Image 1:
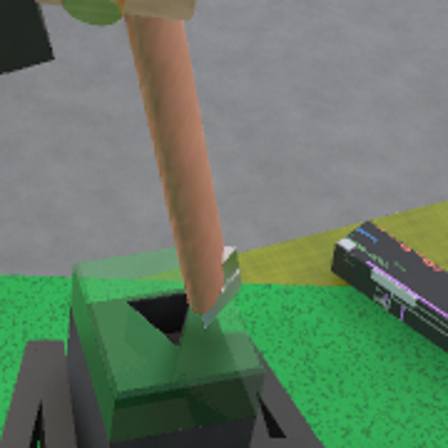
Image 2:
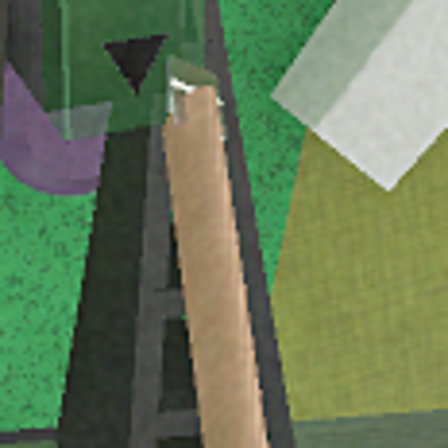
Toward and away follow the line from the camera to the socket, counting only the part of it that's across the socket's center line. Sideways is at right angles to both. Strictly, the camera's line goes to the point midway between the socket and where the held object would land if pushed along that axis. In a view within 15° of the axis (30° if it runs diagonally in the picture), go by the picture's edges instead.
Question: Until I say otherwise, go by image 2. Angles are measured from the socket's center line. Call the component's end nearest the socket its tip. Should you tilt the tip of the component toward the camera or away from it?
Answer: away
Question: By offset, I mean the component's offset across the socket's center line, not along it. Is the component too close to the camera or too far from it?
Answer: Too far
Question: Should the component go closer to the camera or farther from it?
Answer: Closer
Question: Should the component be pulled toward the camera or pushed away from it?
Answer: pulled
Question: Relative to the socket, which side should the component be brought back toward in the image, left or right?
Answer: Left
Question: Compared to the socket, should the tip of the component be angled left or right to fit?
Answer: Left.
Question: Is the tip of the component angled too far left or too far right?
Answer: Too far right
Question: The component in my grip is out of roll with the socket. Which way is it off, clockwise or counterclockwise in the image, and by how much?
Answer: Clockwise, by 29°.
